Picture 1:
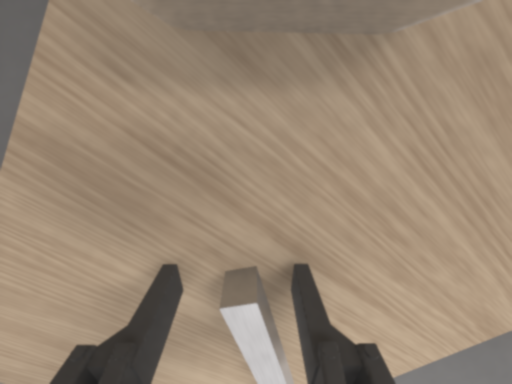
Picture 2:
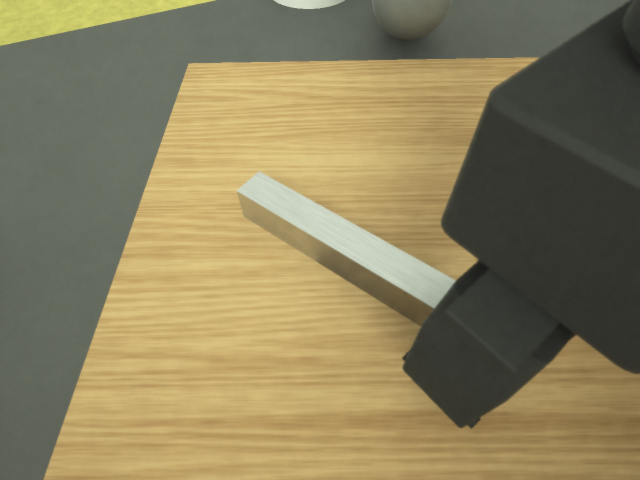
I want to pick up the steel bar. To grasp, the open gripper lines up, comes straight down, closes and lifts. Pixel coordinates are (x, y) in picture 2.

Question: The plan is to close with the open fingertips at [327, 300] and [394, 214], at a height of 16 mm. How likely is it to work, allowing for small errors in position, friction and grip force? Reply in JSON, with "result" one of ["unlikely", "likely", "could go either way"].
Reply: {"result": "likely"}
